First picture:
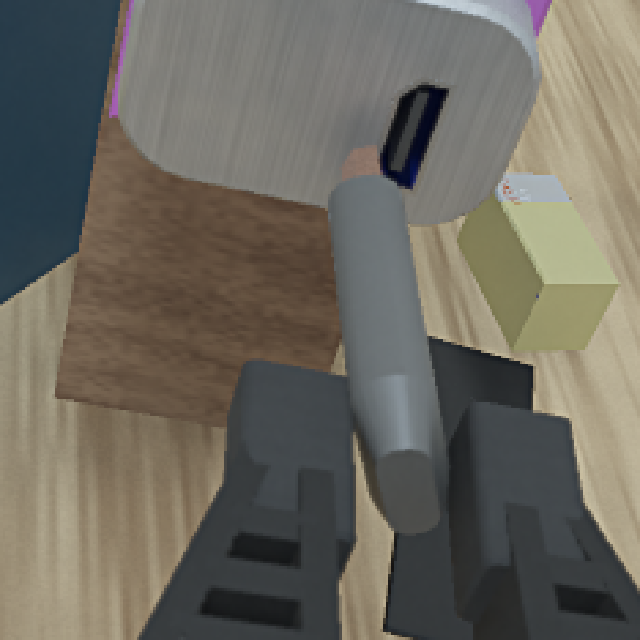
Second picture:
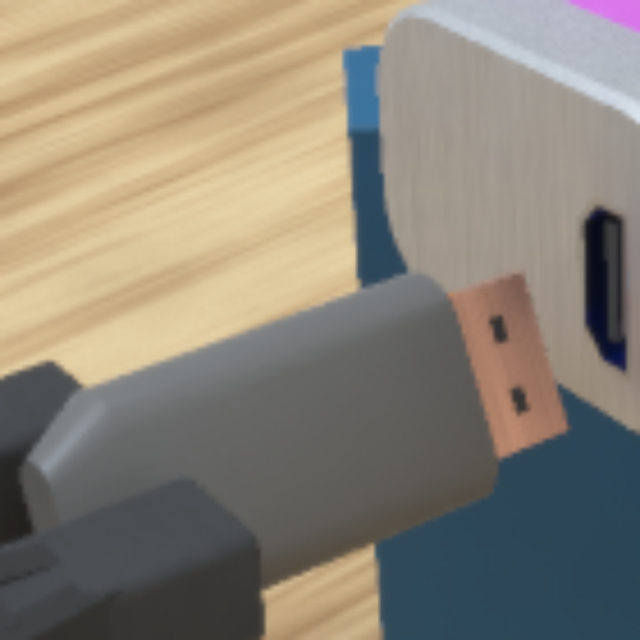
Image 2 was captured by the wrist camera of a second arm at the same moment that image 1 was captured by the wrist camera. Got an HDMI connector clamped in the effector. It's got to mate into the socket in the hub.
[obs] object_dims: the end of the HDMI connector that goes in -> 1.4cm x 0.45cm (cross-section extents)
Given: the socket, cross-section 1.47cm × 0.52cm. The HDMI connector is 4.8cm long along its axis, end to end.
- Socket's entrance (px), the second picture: [604, 285]
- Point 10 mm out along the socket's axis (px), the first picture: [413, 186]
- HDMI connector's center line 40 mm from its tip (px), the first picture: [400, 434]
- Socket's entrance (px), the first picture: [409, 136]
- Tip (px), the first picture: [366, 196]

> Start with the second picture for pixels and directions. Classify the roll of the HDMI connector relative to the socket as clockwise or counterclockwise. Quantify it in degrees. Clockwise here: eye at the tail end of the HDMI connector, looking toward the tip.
Counterclockwise, 25°

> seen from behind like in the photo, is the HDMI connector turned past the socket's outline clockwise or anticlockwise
anticlockwise
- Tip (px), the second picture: [532, 350]
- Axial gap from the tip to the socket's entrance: 5.1 mm
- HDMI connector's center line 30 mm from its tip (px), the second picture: [243, 463]
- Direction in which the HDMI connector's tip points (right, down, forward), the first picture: [-0.06, -0.71, 0.70]
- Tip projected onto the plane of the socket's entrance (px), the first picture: [365, 170]

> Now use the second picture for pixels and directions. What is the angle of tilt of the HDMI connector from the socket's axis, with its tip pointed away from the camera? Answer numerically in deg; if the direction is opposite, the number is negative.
4

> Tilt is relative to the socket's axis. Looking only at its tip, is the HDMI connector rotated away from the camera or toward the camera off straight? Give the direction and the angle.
Away from the camera, 4°
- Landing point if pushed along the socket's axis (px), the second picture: [579, 332]

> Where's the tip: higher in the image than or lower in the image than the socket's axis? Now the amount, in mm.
Lower, 2.9 mm
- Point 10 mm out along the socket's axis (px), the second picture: [509, 321]

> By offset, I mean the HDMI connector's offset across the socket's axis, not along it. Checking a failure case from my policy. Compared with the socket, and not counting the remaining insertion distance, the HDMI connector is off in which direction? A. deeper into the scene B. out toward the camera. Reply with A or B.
A

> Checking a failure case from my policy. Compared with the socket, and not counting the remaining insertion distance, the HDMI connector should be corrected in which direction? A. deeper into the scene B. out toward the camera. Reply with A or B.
B

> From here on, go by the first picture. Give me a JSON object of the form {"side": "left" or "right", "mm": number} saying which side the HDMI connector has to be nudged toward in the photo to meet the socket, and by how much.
{"side": "right", "mm": 5.4}

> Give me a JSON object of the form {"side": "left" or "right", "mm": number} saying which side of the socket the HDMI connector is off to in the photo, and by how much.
{"side": "left", "mm": 5.4}
